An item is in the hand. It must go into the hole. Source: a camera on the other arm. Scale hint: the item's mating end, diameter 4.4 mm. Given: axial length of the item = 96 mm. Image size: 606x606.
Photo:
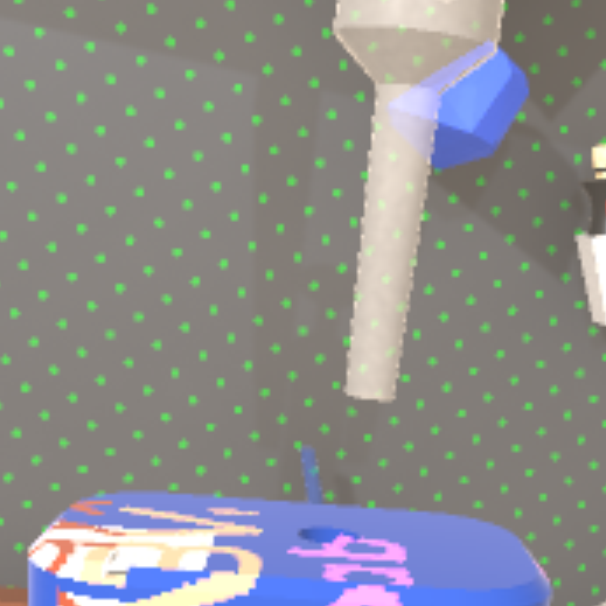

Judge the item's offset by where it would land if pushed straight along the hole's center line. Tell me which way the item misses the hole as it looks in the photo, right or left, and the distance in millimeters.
Right, 2 millimeters
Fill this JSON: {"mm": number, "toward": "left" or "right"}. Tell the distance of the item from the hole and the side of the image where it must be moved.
{"mm": 2, "toward": "left"}
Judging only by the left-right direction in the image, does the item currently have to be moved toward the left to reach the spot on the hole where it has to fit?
Yes
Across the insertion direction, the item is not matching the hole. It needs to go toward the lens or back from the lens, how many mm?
Back from the lens, 2 mm.
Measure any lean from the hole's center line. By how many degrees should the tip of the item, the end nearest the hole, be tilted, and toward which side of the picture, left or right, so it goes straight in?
2.5° to the right
